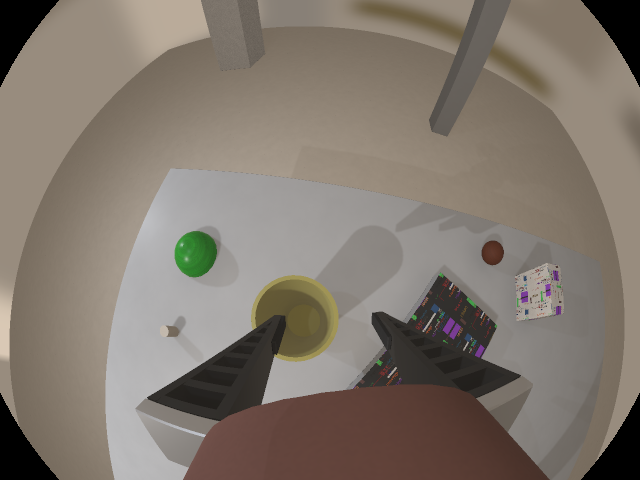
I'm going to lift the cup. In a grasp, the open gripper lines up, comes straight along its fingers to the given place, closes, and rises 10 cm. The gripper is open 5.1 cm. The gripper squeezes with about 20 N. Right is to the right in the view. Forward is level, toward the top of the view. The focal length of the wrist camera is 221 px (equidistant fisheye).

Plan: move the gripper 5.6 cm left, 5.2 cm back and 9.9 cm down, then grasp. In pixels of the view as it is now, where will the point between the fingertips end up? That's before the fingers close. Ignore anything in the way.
(270, 368)

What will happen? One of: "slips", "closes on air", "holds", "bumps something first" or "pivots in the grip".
closes on air

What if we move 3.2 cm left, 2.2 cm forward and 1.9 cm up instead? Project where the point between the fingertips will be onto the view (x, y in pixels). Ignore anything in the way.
(270, 277)

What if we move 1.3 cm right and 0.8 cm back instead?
(350, 332)

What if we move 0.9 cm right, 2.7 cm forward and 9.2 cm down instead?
(334, 295)

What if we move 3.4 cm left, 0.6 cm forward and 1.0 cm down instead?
(275, 310)

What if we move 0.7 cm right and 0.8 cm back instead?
(341, 332)

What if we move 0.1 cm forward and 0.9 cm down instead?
(328, 319)

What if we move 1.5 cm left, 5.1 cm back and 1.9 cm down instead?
(304, 392)

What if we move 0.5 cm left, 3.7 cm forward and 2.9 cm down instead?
(319, 271)
